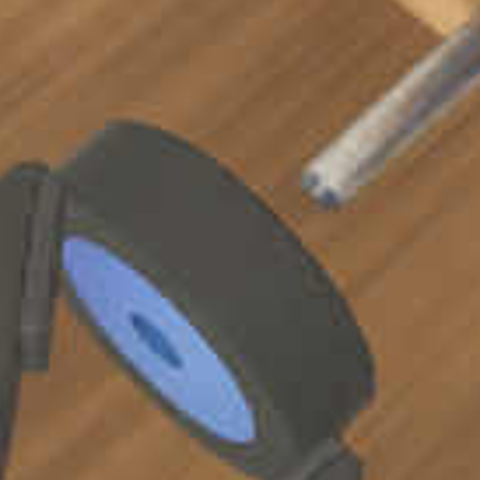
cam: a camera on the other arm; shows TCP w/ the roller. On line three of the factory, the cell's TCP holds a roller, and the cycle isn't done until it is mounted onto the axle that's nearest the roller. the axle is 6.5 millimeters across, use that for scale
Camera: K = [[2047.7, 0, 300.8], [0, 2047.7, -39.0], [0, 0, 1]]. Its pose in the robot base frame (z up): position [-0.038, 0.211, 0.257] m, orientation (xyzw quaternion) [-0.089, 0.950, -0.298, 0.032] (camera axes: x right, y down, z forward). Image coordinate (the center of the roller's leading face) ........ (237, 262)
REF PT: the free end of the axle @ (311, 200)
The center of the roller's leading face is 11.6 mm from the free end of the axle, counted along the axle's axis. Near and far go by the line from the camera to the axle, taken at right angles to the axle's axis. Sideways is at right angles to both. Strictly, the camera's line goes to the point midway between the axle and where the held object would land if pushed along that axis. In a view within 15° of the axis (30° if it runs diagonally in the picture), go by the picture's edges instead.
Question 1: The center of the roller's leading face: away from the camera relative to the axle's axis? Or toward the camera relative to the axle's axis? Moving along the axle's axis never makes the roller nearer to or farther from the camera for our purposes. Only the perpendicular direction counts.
toward

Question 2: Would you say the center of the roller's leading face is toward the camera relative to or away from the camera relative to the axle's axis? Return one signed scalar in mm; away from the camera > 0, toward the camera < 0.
-3.6

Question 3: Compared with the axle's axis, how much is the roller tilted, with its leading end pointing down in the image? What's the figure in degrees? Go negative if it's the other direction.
-1

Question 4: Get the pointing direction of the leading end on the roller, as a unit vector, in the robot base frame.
[-0.53, -0.85, 0.00]

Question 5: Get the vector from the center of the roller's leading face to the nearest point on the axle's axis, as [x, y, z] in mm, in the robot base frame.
[0.7, -0.5, -3.6]

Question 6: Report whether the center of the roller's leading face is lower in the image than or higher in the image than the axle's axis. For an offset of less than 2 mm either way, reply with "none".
none

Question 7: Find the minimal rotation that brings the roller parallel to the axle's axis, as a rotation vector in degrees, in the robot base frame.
[0, 0, -2]
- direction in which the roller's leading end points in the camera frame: [0.68, -0.61, 0.42]
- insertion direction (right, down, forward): [0.70, -0.59, 0.40]
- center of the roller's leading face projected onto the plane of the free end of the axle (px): (317, 189)
